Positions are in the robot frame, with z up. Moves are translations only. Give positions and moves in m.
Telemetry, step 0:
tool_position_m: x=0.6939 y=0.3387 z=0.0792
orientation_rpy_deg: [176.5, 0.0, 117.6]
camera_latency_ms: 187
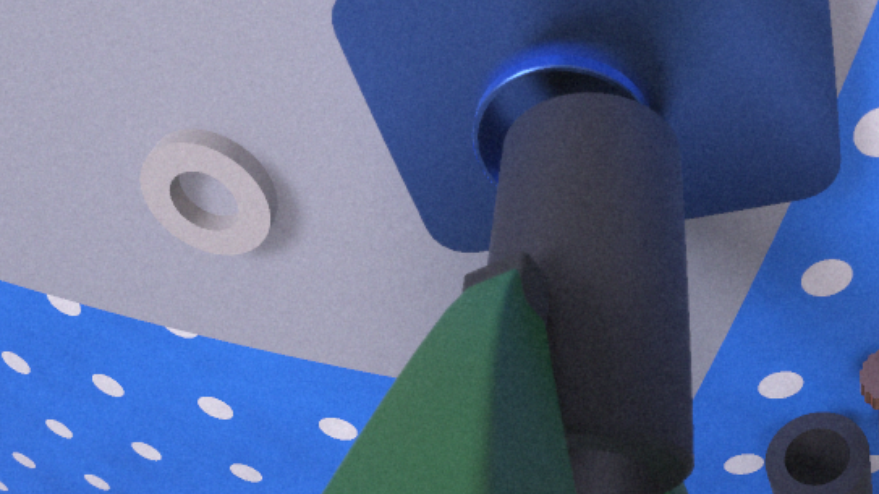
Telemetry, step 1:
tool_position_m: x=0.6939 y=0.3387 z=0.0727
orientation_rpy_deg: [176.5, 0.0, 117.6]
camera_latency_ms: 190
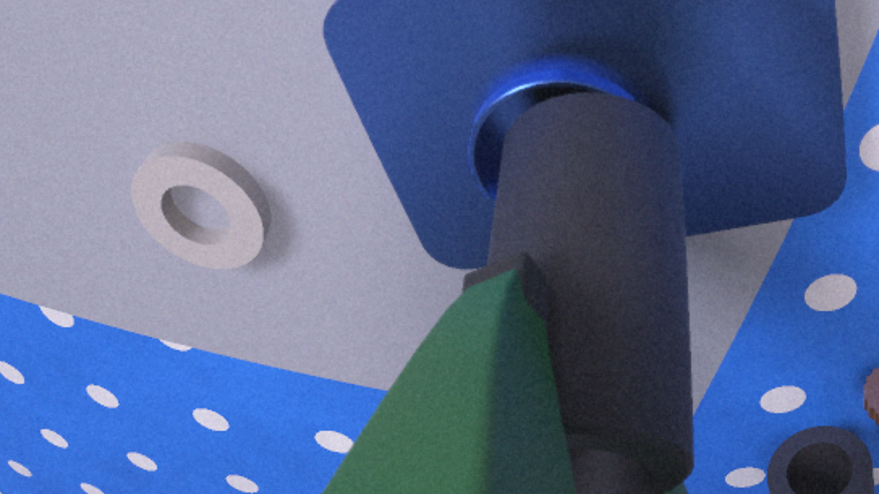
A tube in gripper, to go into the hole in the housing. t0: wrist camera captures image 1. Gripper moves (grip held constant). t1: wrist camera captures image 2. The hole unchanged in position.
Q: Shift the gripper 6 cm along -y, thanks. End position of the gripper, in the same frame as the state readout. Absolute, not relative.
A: x=0.6939 y=0.2787 z=0.0727

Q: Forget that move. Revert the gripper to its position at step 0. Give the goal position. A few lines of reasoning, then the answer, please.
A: Now at x=0.6939 y=0.3387 z=0.0727
Move by x=0.0000 y=0.0000 z=0.0065
x: 0.6939 + 0.0000 = 0.6939
y: 0.3387 + 0.0000 = 0.3387
z: 0.0727 + 0.0065 = 0.0792
So: x=0.6939 y=0.3387 z=0.0792

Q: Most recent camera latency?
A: 190 ms
